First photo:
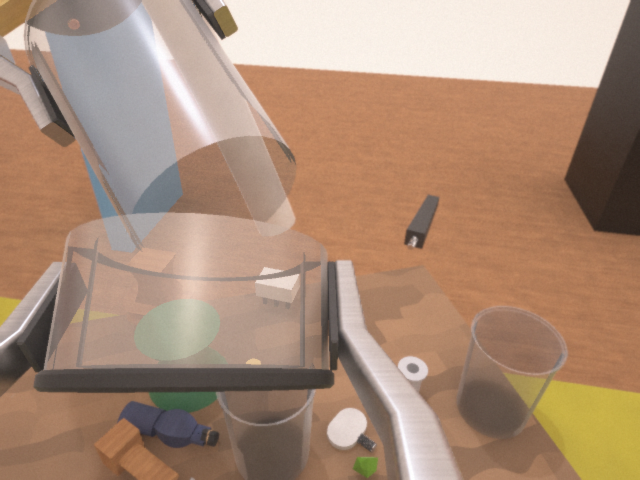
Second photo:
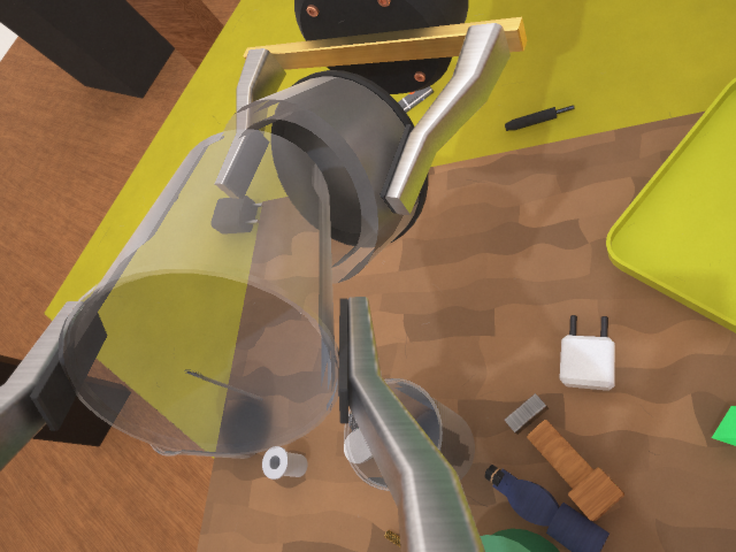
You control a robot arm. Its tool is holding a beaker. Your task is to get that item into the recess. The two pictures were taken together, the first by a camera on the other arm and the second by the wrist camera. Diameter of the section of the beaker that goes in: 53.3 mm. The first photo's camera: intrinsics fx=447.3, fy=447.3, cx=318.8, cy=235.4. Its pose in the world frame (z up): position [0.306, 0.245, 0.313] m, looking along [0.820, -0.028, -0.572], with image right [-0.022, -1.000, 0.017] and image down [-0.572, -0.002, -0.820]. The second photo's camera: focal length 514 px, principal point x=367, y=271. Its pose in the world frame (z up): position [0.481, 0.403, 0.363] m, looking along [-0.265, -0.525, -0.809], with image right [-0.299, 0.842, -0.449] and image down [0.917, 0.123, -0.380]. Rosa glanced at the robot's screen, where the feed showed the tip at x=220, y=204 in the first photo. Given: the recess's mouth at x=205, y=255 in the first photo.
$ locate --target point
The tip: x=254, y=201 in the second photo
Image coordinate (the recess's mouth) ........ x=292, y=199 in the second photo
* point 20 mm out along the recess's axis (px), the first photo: x=209, y=194
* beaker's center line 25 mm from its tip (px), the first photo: x=185, y=147
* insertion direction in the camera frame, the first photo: [0.01, 0.95, -0.30]
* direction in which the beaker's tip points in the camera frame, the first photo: [0.53, 0.76, -0.38]
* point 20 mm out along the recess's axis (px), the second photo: x=257, y=222
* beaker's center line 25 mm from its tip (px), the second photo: x=243, y=241
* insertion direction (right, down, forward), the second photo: [0.51, -0.50, 0.70]
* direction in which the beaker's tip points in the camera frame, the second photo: [-0.04, -0.61, 0.79]
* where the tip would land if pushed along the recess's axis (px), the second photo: x=280, y=185
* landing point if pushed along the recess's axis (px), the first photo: x=216, y=251

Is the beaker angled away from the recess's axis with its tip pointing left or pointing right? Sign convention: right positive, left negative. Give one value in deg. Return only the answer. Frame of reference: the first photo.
28

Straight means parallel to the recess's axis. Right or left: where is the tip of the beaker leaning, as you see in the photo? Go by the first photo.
right

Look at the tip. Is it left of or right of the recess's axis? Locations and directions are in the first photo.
right

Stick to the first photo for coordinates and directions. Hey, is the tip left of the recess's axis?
no

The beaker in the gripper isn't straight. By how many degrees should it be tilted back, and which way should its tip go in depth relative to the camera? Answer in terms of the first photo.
17°, tip away from the camera

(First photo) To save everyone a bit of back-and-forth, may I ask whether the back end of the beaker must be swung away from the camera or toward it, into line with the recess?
Toward

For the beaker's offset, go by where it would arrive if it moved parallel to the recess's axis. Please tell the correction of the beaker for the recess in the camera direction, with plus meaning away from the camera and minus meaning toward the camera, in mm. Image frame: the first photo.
+6.2 mm

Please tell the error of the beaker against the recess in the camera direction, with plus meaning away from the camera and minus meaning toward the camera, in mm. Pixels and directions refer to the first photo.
-6.2 mm

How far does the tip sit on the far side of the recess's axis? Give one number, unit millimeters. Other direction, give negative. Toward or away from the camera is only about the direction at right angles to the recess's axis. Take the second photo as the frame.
1.7

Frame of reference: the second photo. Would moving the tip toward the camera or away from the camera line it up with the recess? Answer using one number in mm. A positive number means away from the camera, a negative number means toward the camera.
-1.7
